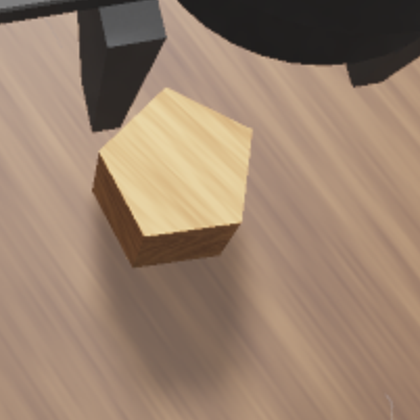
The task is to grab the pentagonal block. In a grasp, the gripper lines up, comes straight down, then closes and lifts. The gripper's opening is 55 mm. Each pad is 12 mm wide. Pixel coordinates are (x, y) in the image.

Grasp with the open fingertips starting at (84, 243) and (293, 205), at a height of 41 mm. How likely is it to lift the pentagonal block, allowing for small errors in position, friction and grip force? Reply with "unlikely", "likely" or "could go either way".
could go either way
